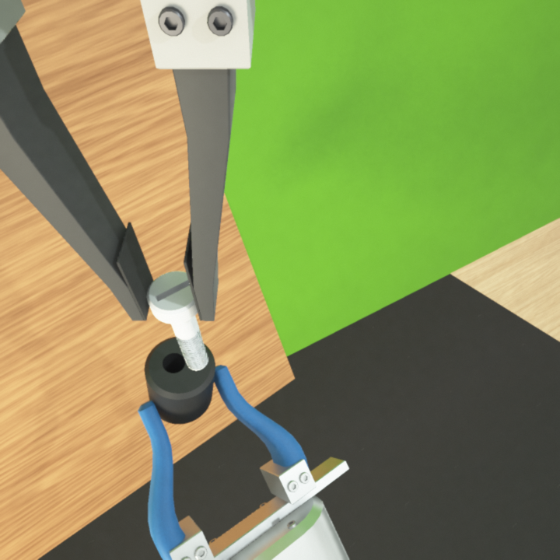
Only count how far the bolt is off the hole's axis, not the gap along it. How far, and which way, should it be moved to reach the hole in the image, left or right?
11.0 mm left

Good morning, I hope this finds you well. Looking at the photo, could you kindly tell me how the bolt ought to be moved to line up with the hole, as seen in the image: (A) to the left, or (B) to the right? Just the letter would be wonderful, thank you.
A

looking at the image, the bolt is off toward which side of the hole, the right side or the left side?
the right side

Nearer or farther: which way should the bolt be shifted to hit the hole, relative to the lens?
Farther

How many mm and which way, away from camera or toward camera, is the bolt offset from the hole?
11.7 mm toward the camera.

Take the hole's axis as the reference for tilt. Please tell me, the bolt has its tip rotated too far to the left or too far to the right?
Too far to the right.
